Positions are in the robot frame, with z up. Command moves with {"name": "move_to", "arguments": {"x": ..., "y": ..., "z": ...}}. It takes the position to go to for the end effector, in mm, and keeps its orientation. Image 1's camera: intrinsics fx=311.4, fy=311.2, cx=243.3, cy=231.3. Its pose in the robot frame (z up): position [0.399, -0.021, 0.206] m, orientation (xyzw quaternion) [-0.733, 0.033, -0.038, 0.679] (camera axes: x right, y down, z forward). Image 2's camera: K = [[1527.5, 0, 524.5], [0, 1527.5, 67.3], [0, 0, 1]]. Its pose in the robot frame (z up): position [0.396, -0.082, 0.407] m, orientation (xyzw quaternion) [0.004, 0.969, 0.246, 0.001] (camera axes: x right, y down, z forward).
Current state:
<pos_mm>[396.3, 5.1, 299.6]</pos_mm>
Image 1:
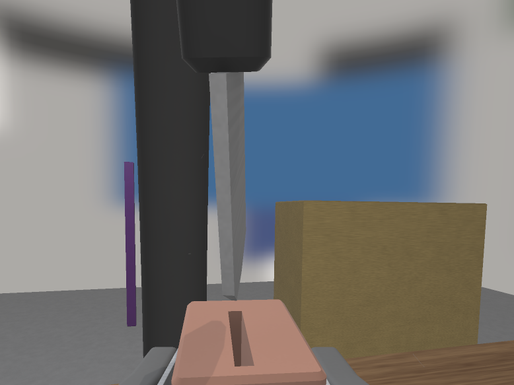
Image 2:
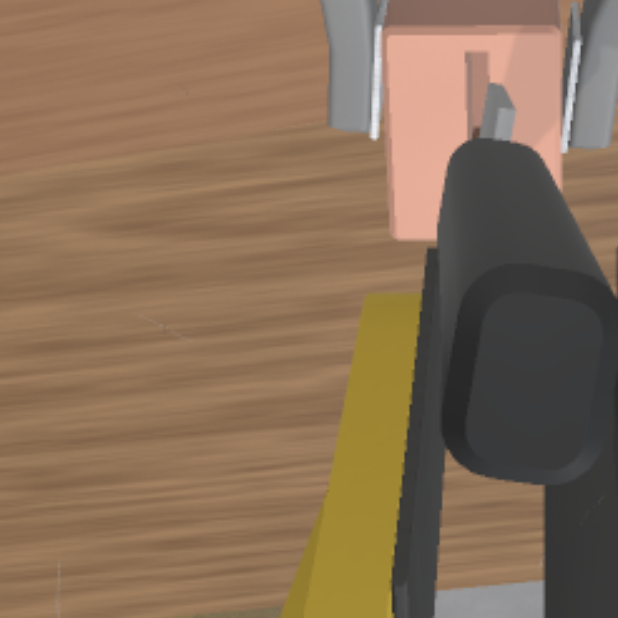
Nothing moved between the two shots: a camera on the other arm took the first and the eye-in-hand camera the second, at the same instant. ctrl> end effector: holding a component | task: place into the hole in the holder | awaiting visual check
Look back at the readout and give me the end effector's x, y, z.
[396.3, 5.1, 299.6]

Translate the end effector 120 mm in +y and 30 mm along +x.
{"name": "move_to", "arguments": {"x": 426.3, "y": 125.1, "z": 299.6}}

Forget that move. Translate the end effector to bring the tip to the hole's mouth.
{"name": "move_to", "arguments": {"x": 397.0, "y": 6.3, "z": 286.9}}
